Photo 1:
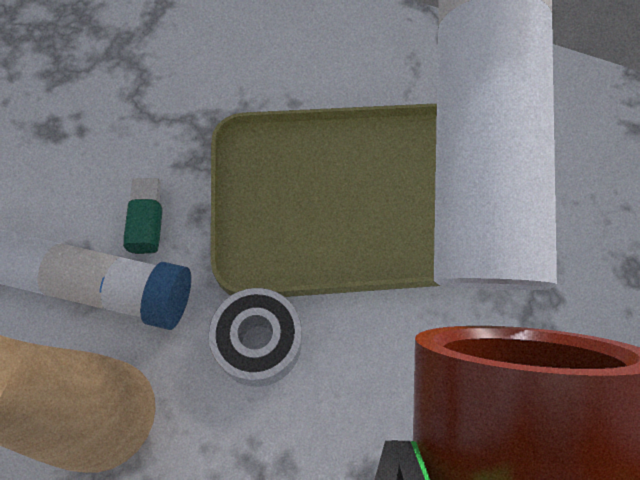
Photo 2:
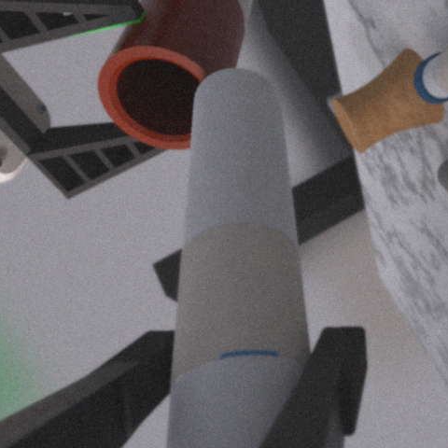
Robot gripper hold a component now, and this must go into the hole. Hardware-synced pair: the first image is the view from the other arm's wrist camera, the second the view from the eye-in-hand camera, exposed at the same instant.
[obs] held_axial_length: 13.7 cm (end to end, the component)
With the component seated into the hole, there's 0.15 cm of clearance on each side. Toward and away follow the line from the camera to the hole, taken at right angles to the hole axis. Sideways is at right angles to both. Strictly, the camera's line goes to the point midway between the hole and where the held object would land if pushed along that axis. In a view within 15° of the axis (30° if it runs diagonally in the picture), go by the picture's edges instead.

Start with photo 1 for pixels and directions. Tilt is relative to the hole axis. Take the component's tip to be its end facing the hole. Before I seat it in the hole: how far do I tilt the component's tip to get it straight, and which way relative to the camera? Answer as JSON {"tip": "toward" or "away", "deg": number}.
{"tip": "away", "deg": 8}

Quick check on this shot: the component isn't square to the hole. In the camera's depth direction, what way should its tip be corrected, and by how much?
Away from the camera, 8°

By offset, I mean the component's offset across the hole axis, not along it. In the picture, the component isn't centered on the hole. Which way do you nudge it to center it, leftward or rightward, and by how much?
Rightward, 7 mm

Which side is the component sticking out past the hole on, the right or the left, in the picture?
left

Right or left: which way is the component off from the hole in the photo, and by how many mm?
Left, 7 mm

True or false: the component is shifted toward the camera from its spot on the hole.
False

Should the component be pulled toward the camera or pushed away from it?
pulled

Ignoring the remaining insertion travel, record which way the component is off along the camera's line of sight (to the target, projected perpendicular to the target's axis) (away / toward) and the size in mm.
Away, 27 mm
